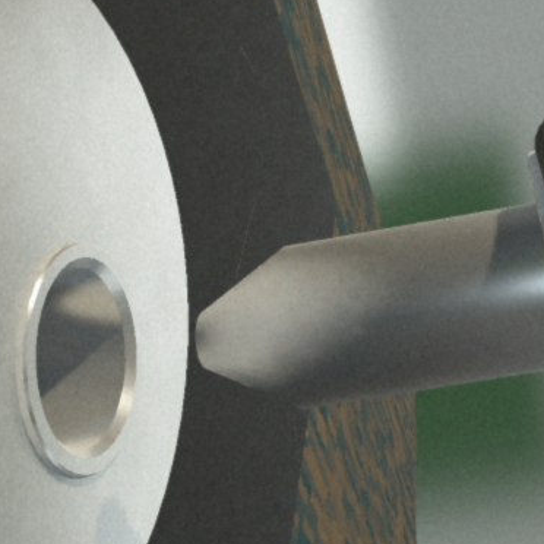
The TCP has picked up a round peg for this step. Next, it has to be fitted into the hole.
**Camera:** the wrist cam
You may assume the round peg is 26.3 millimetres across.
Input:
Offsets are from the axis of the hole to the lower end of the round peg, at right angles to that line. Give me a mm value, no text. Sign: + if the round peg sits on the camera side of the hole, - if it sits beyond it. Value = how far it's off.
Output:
1.4

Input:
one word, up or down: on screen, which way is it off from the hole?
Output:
down

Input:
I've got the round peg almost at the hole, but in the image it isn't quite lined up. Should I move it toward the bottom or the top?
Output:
top

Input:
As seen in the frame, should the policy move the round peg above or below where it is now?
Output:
Above
